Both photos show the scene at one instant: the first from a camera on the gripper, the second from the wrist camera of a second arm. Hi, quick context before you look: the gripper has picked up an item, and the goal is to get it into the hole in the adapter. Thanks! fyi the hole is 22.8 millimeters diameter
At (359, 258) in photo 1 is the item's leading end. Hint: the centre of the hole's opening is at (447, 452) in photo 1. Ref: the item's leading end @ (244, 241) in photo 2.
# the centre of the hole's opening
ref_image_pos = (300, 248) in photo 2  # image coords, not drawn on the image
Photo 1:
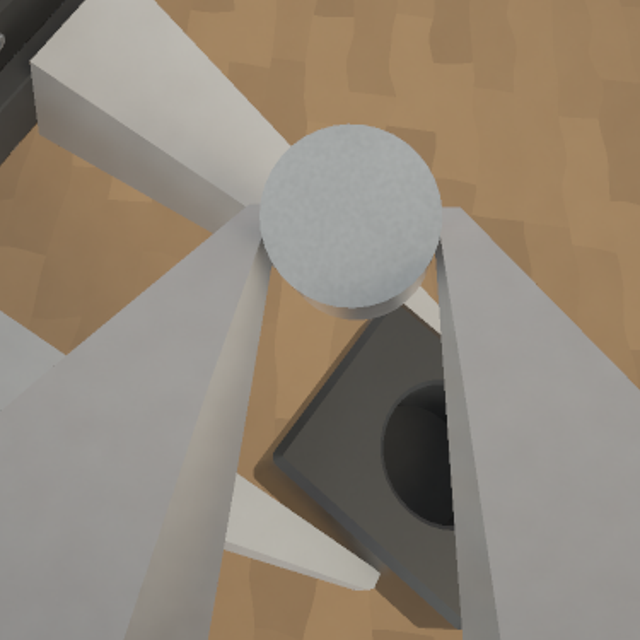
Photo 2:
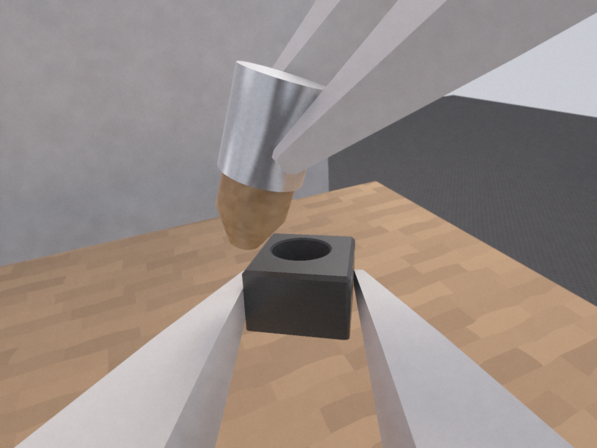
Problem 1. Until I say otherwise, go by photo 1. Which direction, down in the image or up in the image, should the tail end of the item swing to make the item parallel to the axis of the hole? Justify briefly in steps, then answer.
Tip at (359, 258)
30 mm back along its center line: (354, 232)
If it were straight, that would be at (409, 195)
The difference has a component of 37.8 px down in the image
At about 6.56 px/mm, that's 37.8 / 6.56 = 5.8 mm
Its tail end leans asin(5.8 / 30) = 11° that way, so its tip points up in the image
Answer: up
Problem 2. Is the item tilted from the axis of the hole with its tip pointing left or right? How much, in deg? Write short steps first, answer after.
Tip at (359, 258)
30 mm back along its center line: (354, 232)
If it were straight, that would be at (409, 195)
The difference has a component of 53.8 px left
At about 6.66 px/mm, that's 53.8 / 6.66 = 8.1 mm
Its tail end leans asin(8.1 / 30) = 16° that way, so its tip points right
Answer: right, 16°
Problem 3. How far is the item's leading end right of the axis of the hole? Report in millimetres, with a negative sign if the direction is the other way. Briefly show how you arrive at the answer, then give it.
Tip at (359, 258), hole at (447, 452)
Gap along the axis ≈ 14.6 mm
Pushed straight in, it lands at (340, 282)
Its miss has a component of 101.2 px left
Scale that way ≈ 5.36 px/mm
Offset = 101.2 / 5.36 = 18.9 mm
Answer: -18.9
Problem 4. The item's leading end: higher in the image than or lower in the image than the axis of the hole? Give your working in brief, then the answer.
Tip at (359, 258), hole at (447, 452)
Gap along the axis ≈ 14.6 mm
Pushed straight in, it lands at (340, 282)
Its miss has a component of 165.1 px up in the image
Scale that way ≈ 5.76 px/mm
Offset = 165.1 / 5.76 = 28.7 mm
Answer: higher
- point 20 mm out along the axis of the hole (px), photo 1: (488, 434)
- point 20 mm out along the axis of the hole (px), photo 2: (299, 198)
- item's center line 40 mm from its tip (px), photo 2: (277, 105)
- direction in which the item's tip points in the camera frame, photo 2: [-0.27, 0.86, 0.43]
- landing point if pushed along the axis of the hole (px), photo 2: (247, 285)
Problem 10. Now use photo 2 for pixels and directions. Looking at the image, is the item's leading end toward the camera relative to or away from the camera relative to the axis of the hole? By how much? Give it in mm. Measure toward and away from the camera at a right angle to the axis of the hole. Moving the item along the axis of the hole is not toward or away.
toward, 28.5 mm
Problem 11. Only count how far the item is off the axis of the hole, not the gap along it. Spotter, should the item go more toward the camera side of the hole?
No
